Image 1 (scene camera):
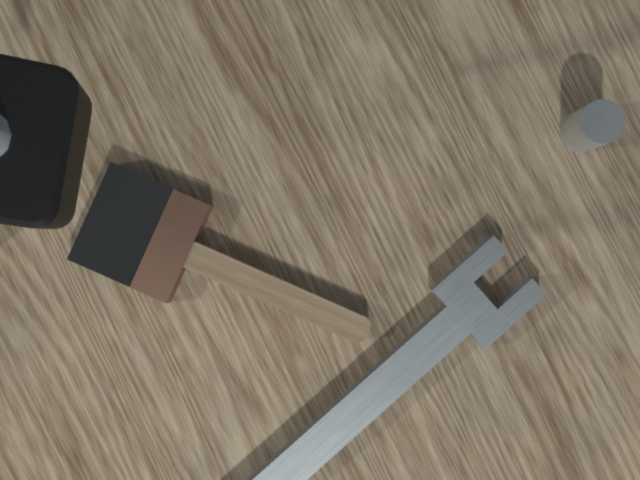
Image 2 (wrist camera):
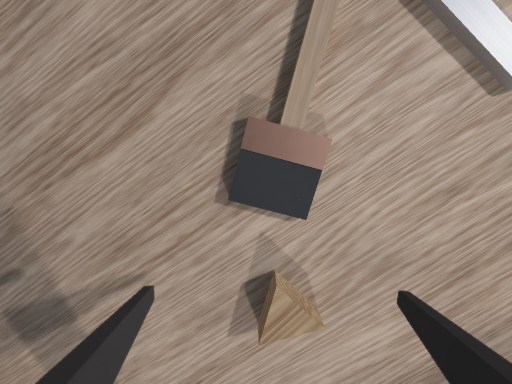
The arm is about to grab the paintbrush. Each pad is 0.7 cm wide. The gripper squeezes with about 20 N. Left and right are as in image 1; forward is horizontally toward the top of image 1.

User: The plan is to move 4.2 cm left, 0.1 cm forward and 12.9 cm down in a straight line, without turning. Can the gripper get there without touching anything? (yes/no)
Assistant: yes
